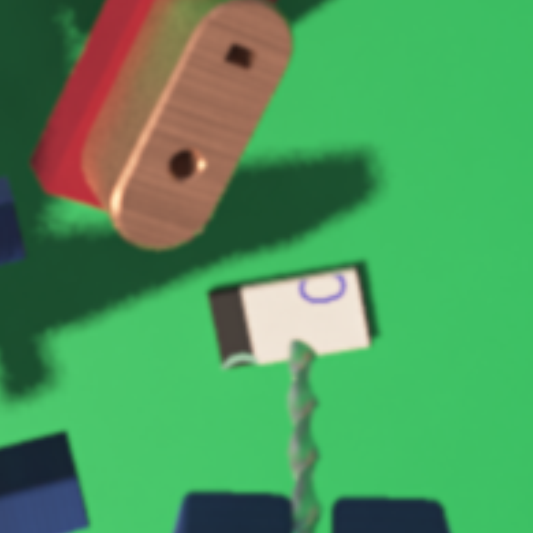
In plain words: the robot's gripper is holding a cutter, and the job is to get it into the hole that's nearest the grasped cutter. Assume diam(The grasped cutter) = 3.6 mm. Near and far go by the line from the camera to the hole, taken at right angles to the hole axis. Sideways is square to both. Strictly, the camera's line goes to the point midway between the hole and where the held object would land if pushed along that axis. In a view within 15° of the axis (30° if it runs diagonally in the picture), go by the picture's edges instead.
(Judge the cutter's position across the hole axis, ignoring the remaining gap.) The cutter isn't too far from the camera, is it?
No, it isn't.

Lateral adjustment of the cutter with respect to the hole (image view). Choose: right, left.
Right

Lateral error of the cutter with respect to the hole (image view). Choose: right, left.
Left

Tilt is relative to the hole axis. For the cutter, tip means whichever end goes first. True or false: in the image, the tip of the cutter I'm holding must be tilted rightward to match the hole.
False

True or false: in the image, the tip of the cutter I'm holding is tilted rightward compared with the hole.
True
